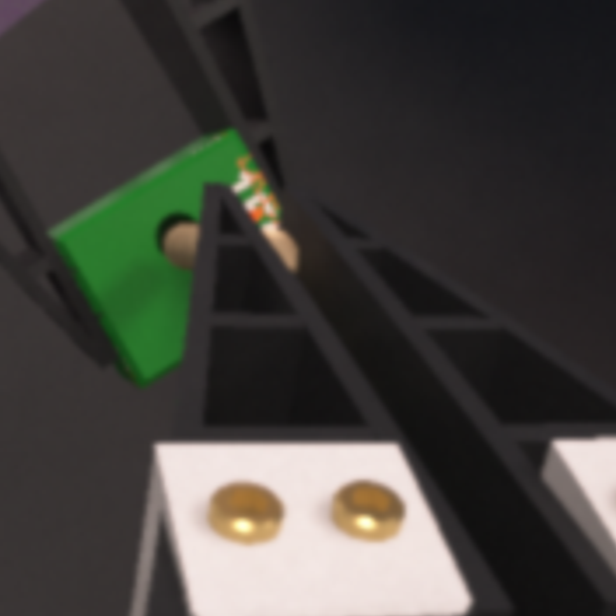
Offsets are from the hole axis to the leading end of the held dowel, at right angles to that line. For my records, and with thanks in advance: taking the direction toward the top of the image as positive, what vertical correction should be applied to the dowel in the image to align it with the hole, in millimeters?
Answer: +1.5 mm
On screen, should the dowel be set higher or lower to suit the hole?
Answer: higher
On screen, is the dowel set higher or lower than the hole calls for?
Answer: lower
